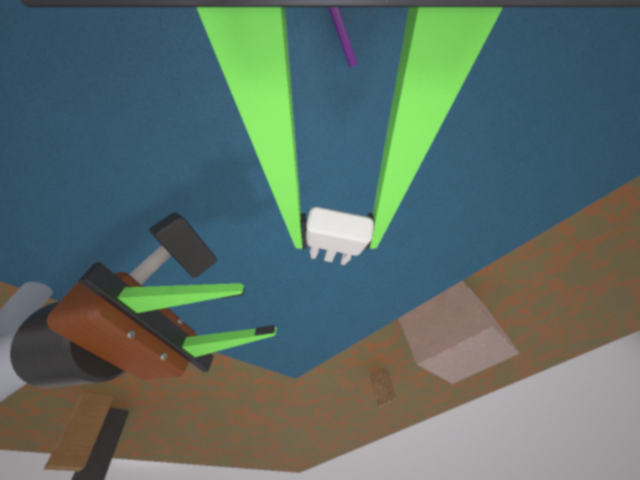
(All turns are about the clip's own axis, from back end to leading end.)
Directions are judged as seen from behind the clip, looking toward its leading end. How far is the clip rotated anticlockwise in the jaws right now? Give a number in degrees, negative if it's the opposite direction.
-11
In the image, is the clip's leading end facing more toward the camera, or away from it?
away
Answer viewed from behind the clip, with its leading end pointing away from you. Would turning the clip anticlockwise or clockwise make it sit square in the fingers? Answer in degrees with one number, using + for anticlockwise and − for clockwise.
11
